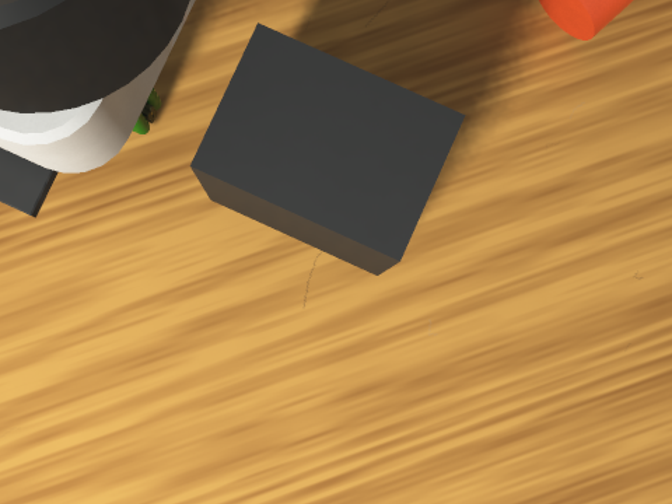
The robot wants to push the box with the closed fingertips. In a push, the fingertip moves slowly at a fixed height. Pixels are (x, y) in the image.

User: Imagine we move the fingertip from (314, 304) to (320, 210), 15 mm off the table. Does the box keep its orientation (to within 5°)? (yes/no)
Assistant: yes
